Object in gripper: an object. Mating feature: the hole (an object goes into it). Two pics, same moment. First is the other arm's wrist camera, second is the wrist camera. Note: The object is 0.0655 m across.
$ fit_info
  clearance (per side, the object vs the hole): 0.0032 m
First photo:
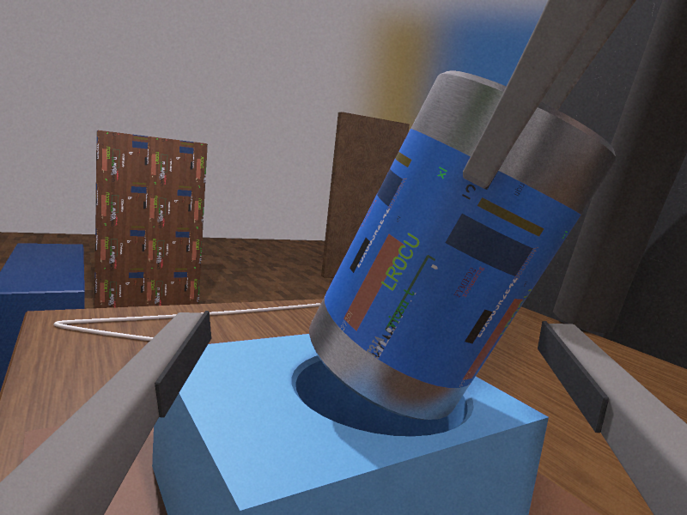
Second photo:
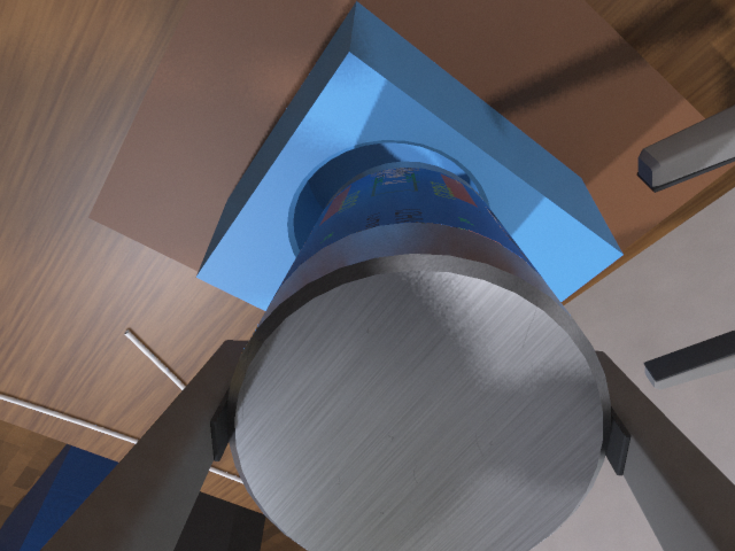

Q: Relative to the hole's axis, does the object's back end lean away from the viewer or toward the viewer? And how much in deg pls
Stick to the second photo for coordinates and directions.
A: 20.8° toward
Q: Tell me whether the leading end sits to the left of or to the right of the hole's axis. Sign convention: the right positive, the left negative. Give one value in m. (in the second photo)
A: 0.006
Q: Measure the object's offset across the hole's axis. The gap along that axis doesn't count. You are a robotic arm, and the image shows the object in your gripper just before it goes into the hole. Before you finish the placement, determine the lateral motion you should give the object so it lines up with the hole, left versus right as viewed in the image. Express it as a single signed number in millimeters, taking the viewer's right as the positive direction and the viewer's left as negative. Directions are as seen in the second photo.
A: -6 mm
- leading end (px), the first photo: [380, 364]
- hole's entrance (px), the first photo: [381, 385]
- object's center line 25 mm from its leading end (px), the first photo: [409, 313]
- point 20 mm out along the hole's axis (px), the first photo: [387, 340]
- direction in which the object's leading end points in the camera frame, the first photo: [-0.44, 0.86, 0.27]
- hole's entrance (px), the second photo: [389, 233]
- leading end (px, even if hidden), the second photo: [405, 253]
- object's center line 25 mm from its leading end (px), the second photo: [406, 276]
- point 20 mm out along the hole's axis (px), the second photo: [389, 268]
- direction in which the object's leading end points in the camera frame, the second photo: [0.03, -0.33, 0.94]
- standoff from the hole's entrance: 0.012 m
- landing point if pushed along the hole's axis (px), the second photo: [404, 234]
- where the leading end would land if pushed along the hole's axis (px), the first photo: [376, 390]
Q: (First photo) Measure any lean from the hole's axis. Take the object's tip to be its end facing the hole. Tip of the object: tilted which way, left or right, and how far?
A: 20.5° to the left
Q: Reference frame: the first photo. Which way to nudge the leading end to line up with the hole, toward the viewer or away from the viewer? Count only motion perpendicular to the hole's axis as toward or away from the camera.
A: away
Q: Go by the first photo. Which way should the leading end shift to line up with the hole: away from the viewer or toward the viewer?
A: away
